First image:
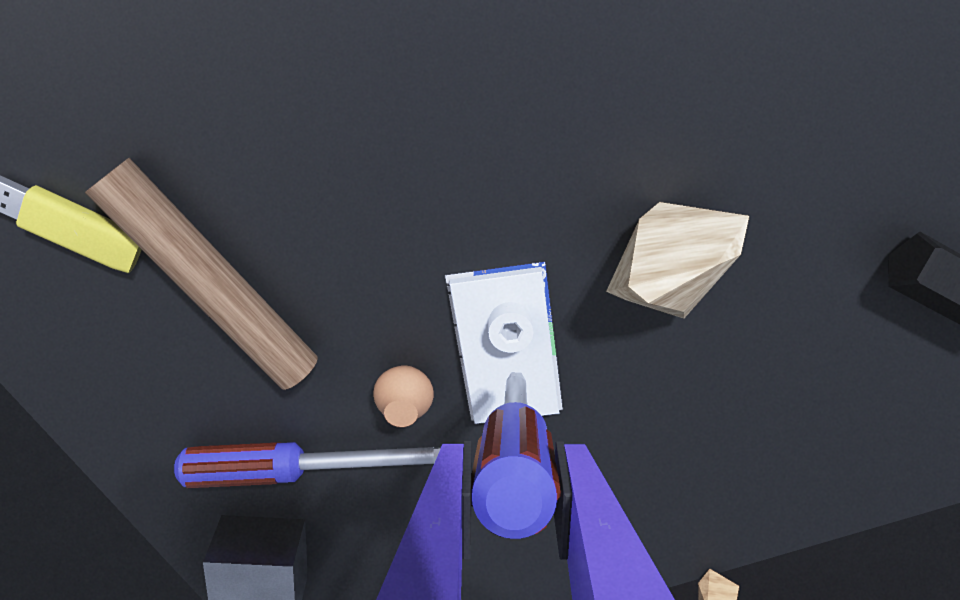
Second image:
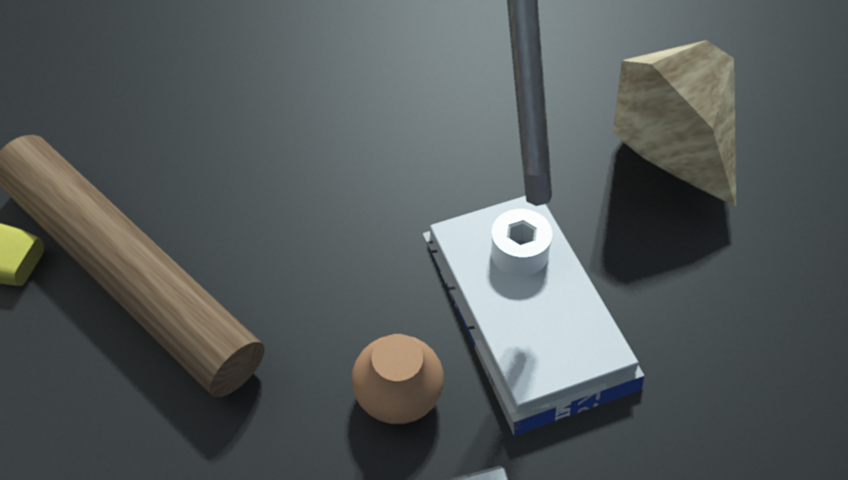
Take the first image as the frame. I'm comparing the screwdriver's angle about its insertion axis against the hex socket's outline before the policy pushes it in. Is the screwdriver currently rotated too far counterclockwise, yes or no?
No.

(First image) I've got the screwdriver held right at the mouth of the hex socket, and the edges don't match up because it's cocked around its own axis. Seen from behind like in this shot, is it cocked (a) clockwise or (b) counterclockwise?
a

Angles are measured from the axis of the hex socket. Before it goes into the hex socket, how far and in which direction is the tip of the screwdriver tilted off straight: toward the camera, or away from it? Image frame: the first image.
20° away from the camera

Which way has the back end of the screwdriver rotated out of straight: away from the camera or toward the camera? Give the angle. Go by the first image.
Toward the camera, 20°

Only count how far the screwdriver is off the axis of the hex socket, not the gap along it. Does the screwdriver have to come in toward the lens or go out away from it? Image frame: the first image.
in
